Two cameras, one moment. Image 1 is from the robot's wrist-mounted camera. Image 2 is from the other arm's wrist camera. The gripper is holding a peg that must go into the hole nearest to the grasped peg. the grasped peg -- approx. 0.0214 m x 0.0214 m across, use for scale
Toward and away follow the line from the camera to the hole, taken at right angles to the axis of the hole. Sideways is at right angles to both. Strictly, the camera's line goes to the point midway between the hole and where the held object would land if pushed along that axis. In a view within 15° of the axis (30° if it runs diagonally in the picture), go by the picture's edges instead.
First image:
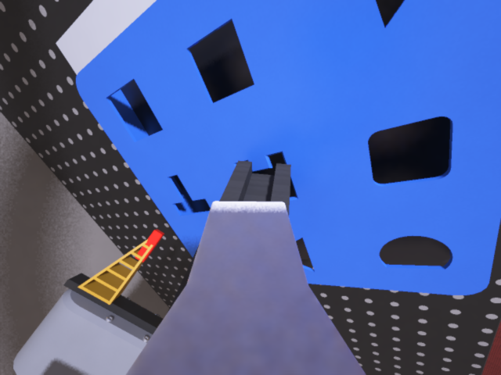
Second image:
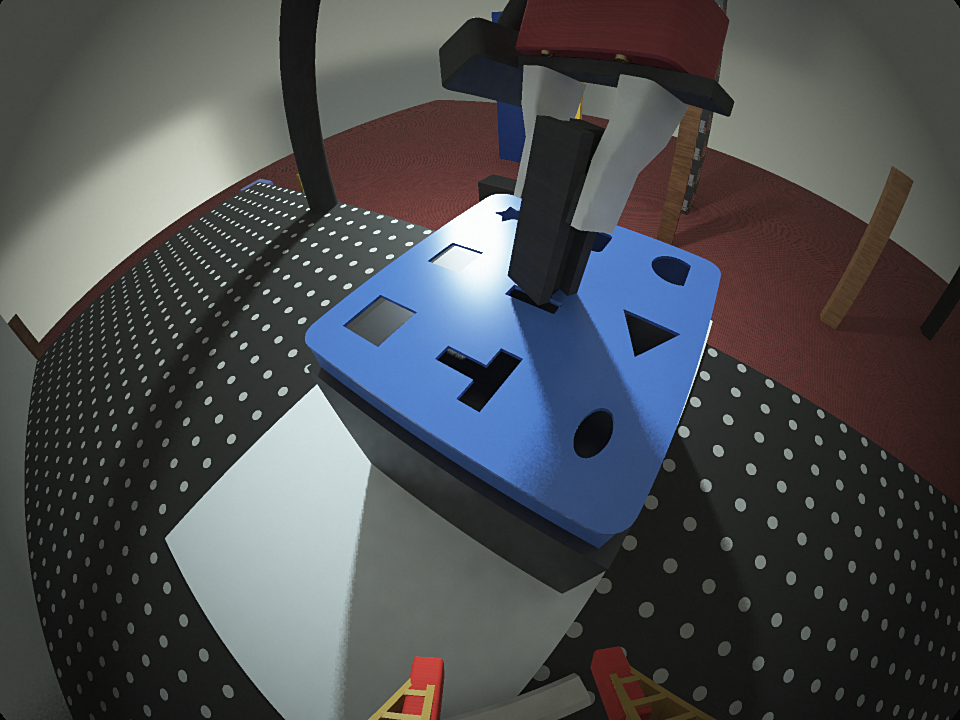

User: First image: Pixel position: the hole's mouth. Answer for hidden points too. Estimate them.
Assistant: [265, 181]

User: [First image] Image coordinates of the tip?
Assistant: [263, 184]

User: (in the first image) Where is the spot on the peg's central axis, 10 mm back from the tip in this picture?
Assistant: [260, 198]

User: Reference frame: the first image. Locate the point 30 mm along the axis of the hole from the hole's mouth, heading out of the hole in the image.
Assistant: [239, 227]

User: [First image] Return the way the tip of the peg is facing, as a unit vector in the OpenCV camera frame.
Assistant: [0.18, -0.59, 0.78]

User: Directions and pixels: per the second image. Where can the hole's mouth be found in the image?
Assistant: [542, 288]

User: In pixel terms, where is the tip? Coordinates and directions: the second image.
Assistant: [542, 284]

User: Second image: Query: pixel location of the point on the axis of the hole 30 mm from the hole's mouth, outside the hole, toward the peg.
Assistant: [546, 227]

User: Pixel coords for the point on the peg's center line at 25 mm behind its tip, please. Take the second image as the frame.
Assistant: [555, 232]

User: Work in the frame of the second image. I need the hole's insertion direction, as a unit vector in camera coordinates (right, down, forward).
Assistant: [0.07, 0.65, 0.76]

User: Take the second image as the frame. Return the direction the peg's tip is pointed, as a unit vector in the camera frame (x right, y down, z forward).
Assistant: [-0.10, 0.68, 0.73]

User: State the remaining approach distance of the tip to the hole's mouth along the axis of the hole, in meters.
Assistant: 0.0025 m

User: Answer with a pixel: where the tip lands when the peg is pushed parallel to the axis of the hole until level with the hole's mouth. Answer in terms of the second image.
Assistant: [542, 288]

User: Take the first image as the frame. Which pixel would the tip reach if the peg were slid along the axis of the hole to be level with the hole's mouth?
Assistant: [265, 181]

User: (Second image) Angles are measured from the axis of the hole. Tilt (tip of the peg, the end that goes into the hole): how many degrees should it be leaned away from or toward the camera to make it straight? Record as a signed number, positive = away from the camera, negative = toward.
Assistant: 3.9°

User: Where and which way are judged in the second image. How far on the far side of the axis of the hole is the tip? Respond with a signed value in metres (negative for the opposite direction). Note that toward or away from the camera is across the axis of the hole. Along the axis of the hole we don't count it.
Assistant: -0.0001

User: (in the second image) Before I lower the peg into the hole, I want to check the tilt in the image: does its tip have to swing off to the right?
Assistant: Yes

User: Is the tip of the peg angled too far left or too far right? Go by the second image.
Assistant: Too far left

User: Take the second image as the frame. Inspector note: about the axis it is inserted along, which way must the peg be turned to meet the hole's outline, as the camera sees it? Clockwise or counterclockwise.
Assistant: counterclockwise

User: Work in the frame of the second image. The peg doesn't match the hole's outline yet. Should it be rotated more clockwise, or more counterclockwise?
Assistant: It should be rotated more counterclockwise.

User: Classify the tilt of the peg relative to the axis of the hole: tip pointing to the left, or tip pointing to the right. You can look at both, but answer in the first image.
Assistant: left

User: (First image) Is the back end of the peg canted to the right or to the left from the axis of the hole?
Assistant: right
